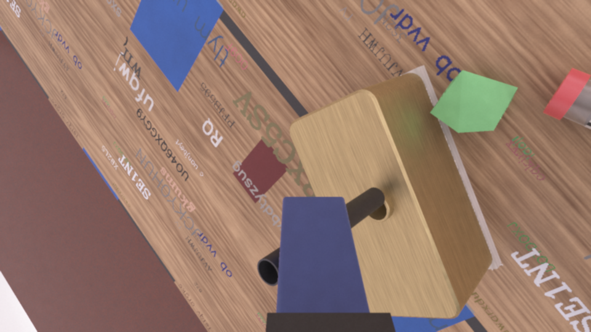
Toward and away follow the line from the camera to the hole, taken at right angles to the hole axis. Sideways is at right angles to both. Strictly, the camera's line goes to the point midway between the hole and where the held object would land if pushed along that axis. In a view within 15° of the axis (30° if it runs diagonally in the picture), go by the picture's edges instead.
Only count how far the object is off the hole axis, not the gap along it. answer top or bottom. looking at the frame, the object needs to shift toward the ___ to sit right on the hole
bottom
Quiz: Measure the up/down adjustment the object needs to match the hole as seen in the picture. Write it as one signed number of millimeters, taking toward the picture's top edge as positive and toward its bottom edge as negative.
-4.3 mm
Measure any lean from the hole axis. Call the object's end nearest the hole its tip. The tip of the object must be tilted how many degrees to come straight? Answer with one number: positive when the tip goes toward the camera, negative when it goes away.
+5°
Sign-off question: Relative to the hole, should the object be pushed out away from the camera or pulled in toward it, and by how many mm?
Out away from the camera, 5.7 mm
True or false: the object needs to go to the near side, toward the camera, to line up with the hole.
False
